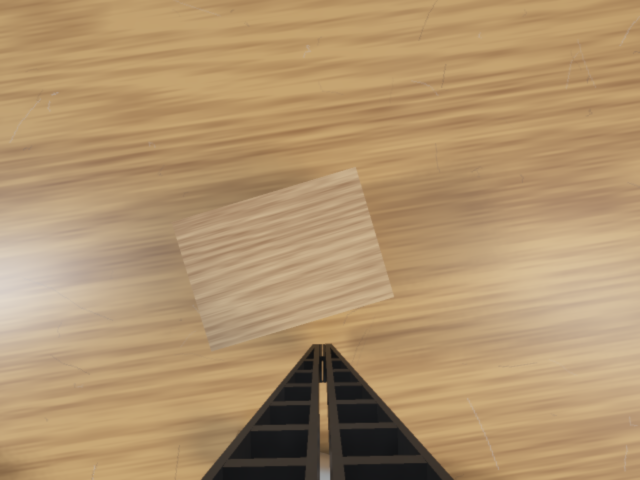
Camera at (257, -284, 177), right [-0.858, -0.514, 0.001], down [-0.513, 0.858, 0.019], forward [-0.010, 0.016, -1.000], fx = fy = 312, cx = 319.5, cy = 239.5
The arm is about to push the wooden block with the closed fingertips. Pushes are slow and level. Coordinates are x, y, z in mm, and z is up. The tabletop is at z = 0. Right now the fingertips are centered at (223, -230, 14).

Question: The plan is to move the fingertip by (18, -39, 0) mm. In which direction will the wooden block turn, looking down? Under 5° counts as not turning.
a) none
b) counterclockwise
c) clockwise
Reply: b

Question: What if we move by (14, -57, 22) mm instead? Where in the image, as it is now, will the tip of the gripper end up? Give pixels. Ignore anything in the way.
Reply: (361, 252)
